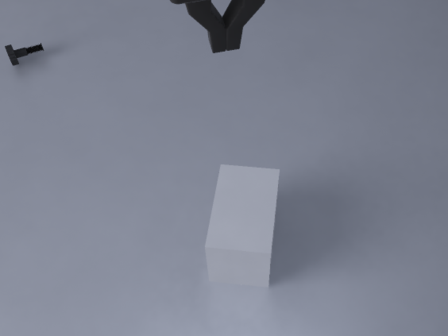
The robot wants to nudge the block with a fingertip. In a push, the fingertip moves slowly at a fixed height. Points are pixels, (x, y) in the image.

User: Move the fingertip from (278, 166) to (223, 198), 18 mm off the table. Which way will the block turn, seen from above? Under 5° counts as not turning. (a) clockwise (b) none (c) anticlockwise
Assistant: c
